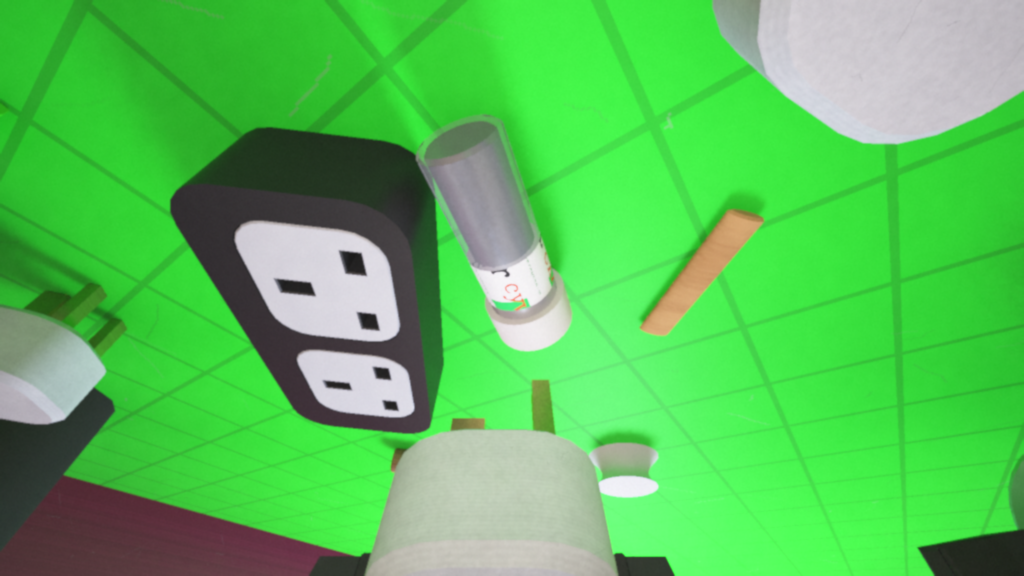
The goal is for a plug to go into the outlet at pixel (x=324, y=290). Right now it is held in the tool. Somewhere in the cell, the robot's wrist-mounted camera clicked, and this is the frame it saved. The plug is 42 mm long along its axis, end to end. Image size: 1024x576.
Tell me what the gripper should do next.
Tilt the plug's rear end 2.2° right and 17.0° to the far side, pivoting on its leading end. Turn it 6.0° clockwise, as seen from its rear end. Move the plug 50.7 mm left and 2.5 mm to the near side. Then push it straight in.
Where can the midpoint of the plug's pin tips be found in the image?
(499, 422)
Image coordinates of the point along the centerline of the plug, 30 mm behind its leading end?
(495, 552)
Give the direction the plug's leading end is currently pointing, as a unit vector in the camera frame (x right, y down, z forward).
[0.00, -0.48, 0.88]
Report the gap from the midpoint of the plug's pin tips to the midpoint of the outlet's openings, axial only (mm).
23.5 mm
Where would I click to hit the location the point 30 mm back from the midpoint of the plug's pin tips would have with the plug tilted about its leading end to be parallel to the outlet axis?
(486, 569)
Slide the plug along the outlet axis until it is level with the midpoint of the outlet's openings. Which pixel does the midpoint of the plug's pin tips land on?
(506, 344)
